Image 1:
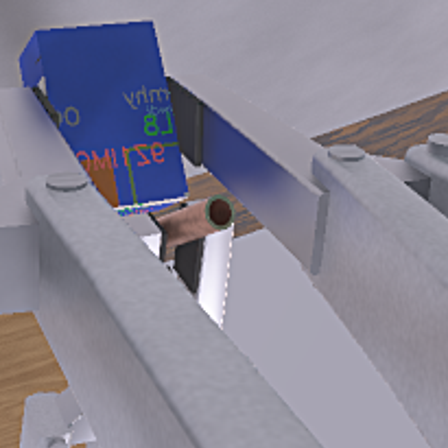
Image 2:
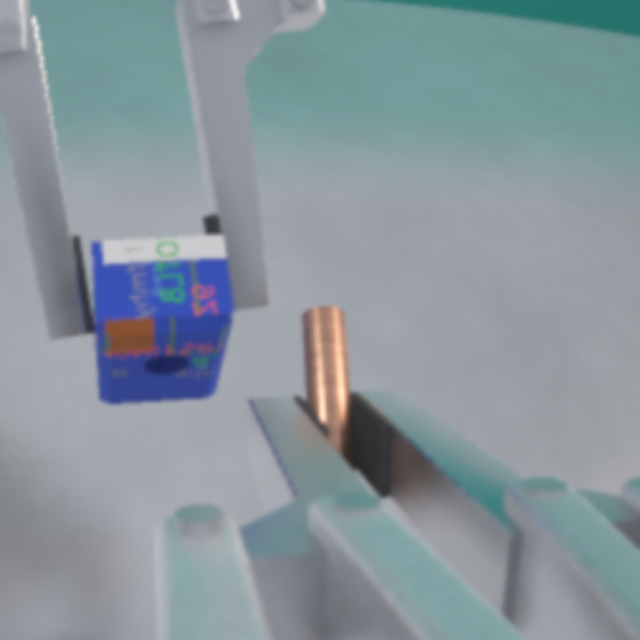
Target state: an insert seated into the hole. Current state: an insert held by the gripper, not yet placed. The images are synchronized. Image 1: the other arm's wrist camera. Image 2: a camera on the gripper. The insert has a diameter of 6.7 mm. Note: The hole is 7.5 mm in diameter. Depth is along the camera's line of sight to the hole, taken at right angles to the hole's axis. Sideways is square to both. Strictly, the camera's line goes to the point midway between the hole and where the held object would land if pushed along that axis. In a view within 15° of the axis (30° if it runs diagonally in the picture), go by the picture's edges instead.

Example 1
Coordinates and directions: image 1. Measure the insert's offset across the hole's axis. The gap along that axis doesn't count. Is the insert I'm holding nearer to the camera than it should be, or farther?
It's farther than it should be.
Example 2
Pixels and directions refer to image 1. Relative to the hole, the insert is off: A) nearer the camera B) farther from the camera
B
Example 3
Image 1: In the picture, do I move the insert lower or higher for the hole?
Move it higher in the picture.
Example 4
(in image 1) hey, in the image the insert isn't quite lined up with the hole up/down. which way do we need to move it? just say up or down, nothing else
up
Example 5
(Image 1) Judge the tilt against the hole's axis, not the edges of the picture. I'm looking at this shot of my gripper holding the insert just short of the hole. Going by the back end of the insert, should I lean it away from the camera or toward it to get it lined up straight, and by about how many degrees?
Away from the camera, 6°
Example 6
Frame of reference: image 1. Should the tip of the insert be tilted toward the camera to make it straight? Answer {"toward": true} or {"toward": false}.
{"toward": true}
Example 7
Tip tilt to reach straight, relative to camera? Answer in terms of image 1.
6° toward the camera.
